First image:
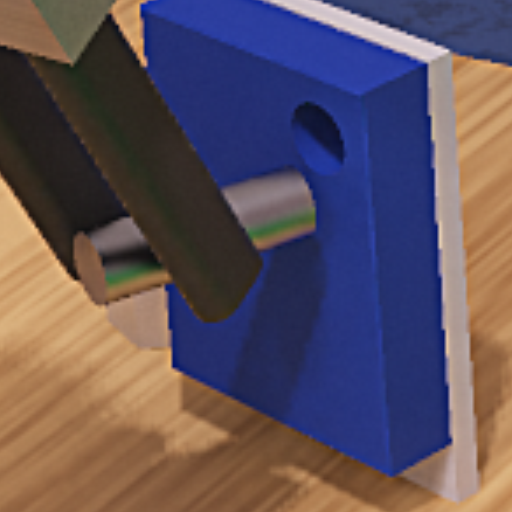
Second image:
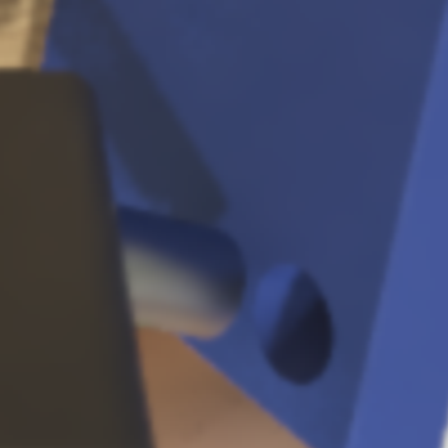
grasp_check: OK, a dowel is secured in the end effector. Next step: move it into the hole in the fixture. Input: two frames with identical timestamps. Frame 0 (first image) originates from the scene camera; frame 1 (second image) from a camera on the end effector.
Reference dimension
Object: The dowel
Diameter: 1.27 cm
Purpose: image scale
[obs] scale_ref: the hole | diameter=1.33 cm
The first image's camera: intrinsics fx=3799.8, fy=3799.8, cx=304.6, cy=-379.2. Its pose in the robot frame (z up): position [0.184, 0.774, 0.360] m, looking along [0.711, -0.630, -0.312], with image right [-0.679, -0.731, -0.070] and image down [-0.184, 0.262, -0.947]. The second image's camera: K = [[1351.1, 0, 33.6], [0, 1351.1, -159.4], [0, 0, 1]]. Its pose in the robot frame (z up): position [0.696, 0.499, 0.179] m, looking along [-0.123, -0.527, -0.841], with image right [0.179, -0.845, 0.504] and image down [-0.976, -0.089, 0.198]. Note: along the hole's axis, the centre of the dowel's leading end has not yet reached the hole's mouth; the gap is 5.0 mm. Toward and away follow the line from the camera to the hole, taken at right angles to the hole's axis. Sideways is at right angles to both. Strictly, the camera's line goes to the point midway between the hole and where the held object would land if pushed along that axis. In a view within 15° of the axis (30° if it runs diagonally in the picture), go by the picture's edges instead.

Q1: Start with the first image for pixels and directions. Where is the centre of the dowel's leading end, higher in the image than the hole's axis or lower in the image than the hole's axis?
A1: lower
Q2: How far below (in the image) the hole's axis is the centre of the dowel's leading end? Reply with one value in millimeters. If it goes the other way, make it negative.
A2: 7.9
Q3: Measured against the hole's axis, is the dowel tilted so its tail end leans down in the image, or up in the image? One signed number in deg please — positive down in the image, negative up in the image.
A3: -7
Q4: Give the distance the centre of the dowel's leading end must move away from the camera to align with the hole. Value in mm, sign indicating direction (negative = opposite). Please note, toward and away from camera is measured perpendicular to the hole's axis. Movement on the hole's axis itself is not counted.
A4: -6.0
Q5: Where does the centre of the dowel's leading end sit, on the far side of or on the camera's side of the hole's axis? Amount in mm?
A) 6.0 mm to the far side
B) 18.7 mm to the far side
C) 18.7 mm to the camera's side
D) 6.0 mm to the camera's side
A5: A
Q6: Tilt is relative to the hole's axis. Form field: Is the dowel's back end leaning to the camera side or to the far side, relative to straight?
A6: The back end leans 13° to the far side.
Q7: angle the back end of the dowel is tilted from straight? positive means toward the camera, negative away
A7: -13°
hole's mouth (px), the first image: (317, 139)
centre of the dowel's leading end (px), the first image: (298, 200)
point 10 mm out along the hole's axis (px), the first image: (274, 159)
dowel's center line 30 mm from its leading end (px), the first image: (141, 252)
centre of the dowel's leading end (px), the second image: (207, 282)
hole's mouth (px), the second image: (292, 324)
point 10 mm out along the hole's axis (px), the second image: (225, 332)
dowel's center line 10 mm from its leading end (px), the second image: (146, 268)
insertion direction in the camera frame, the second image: [0.85, 0.09, 0.53]
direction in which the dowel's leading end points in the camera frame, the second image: [0.78, 0.33, 0.52]
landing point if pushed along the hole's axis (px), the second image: (239, 278)
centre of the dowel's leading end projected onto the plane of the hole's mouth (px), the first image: (319, 190)
